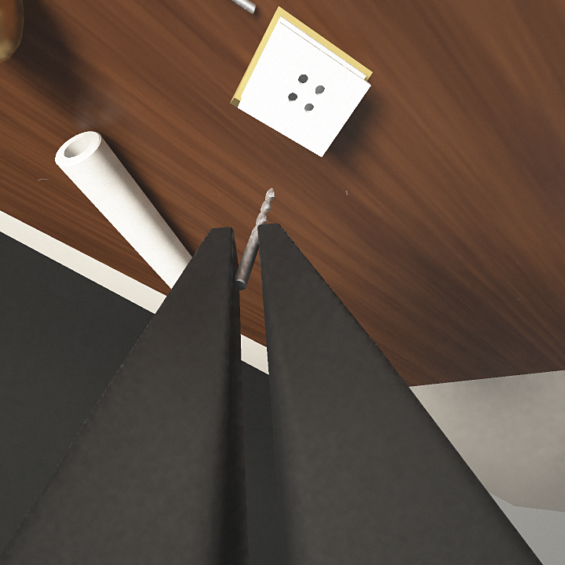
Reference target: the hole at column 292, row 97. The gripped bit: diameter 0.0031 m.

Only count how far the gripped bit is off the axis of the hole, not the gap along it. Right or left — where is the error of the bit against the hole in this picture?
Left

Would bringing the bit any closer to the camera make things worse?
No

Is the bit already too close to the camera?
No

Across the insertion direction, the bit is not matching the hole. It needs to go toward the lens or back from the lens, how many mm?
Toward the lens, 15.9 mm.

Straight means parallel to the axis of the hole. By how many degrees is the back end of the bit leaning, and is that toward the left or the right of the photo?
7°, toward the left.

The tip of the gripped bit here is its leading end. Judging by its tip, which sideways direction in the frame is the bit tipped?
Right

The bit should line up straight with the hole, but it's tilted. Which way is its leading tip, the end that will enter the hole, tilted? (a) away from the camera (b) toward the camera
a
